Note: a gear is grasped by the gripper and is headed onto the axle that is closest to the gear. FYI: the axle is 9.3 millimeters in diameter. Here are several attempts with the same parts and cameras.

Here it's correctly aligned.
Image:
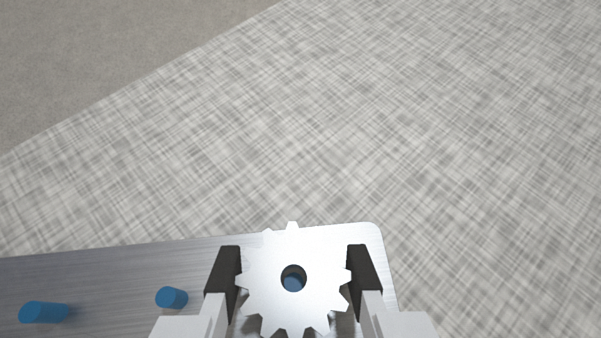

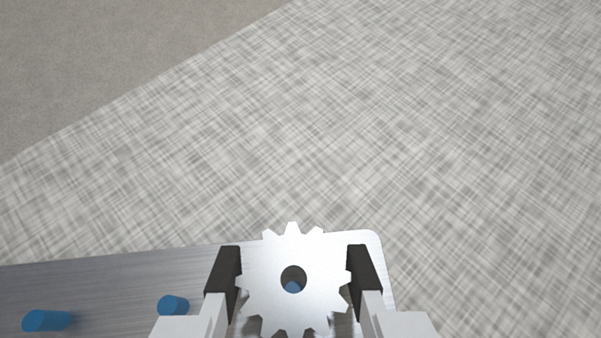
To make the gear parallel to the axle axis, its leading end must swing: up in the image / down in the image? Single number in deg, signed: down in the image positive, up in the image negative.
2
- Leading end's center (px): (293, 281)
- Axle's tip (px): (293, 291)
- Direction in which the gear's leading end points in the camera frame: [-0.01, 0.43, 0.90]
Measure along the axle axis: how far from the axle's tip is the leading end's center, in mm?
Hard to tell when looking along the axis: roughly 0 to 13 mm. A look from the side would settle it.

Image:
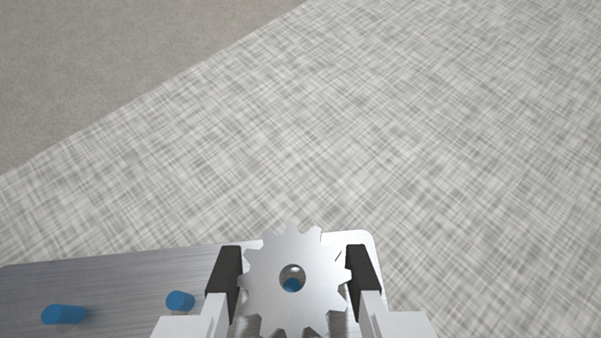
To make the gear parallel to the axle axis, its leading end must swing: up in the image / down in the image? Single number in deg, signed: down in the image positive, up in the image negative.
0
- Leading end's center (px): (295, 280)
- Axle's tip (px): (292, 287)
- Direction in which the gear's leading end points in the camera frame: [0.10, 0.46, 0.88]
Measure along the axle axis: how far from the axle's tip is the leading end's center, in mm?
Hard to tell when looking along the axis: roughly 8 to 25 mm. A look from the side would settle it.

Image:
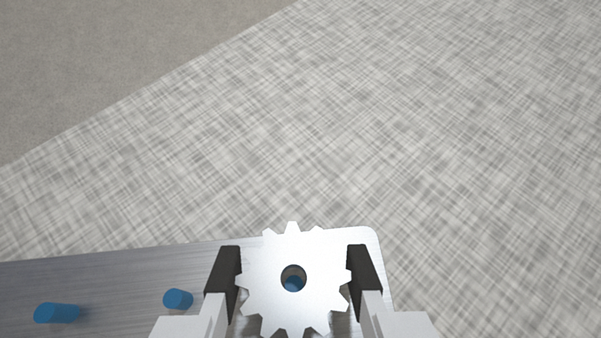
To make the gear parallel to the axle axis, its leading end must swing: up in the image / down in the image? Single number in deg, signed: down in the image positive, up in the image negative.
0
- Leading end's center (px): (293, 280)
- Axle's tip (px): (294, 284)
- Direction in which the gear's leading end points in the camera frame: [-0.02, 0.46, 0.89]
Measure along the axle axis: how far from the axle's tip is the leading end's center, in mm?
Hard to tell when looking along the axis: roughly 2 to 19 mm. A look from the side would settle it.

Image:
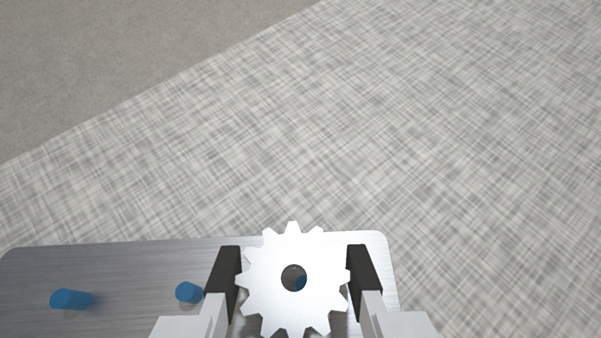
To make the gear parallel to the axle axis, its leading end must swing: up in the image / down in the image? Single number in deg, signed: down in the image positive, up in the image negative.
0
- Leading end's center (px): (293, 280)
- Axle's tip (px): (304, 284)
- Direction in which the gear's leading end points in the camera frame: [-0.05, 0.47, 0.88]
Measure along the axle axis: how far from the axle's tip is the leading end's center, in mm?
Hard to tell when looking along the axis: roughly 3 to 20 mm. A look from the side would settle it.

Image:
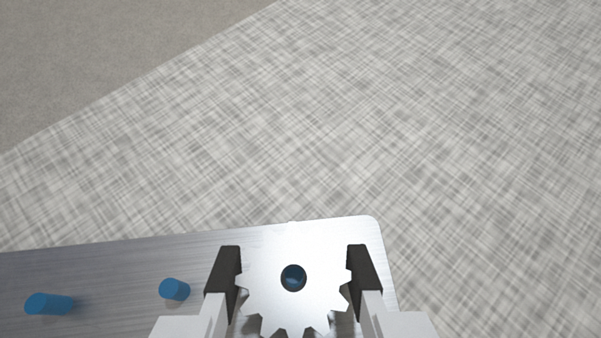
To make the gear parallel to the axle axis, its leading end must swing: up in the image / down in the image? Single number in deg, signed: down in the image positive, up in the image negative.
0
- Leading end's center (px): (293, 280)
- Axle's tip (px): (294, 273)
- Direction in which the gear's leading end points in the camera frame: [-0.01, 0.47, 0.88]
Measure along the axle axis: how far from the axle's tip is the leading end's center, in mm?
Hard to tell when looking along the axis: roughly 0 to 11 mm. A look from the side would settle it.

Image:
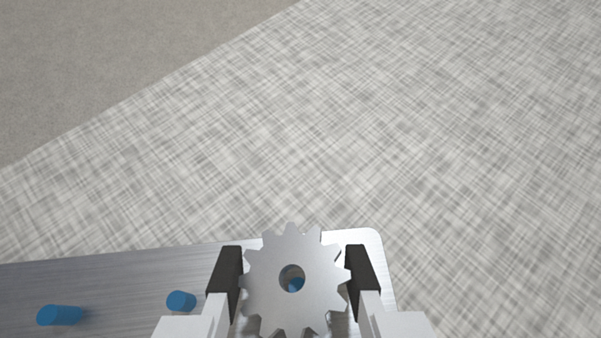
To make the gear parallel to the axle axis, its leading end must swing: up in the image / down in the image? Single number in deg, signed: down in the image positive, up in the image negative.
0
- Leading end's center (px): (295, 280)
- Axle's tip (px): (297, 286)
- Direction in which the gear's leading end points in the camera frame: [0.13, 0.45, 0.88]
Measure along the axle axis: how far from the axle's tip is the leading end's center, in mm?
Hard to tell when looking along the axis: roughly 1 to 18 mm. A look from the side would settle it.

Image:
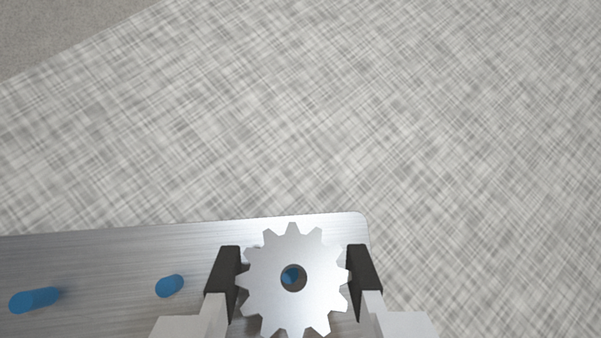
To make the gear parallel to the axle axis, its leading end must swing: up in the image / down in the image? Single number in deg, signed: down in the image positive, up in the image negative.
-12
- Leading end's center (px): (293, 280)
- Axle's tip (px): (289, 274)
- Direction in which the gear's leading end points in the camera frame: [-0.02, 0.46, 0.89]
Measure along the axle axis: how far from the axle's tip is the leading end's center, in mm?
Hard to tell when looking along the axis: roughly 3 to 20 mm. A look from the side would settle it.
